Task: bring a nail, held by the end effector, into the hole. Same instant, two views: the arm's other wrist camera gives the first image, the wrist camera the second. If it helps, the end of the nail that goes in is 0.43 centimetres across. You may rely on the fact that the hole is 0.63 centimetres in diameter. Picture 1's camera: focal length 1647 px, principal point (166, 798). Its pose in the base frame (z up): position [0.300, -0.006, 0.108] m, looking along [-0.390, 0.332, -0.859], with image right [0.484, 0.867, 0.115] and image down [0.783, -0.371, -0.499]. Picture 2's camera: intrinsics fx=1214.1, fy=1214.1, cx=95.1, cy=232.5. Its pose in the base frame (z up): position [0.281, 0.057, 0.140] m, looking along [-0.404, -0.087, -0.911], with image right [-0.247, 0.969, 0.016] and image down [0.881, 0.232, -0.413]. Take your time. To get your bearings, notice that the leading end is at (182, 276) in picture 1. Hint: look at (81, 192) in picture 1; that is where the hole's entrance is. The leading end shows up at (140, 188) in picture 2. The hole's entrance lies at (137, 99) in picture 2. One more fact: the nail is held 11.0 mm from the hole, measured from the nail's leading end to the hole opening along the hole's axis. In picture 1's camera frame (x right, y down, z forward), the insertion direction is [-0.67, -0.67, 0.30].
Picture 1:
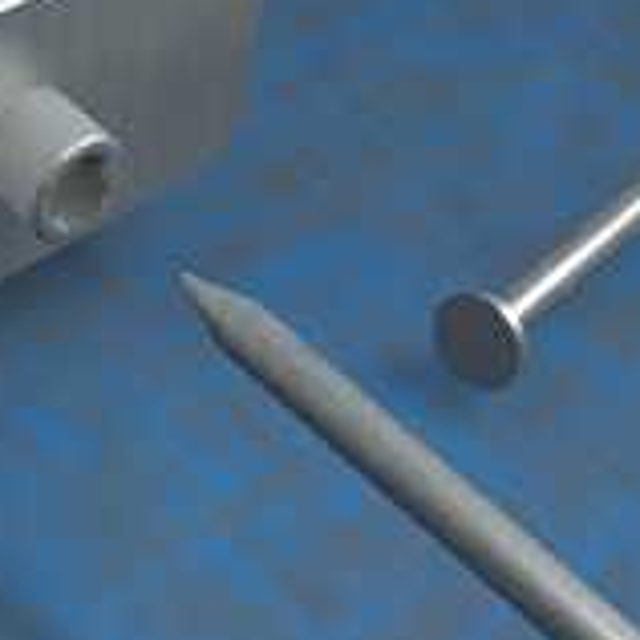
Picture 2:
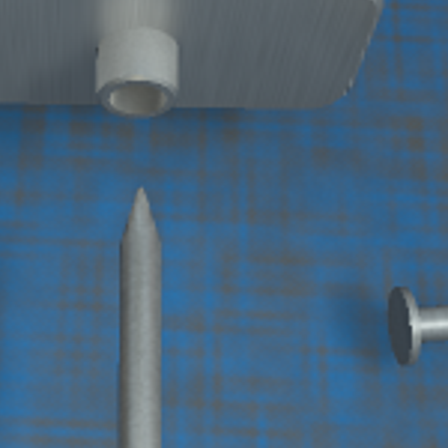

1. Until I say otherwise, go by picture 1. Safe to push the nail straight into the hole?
Yes. It's lined up and straight, so slide it straight in.
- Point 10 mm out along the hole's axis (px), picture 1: (170, 269)
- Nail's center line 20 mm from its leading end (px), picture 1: (373, 443)
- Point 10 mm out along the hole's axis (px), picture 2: (137, 180)
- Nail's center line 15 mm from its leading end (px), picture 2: (140, 319)
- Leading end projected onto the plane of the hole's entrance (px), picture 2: (140, 100)
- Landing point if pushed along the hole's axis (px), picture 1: (84, 192)
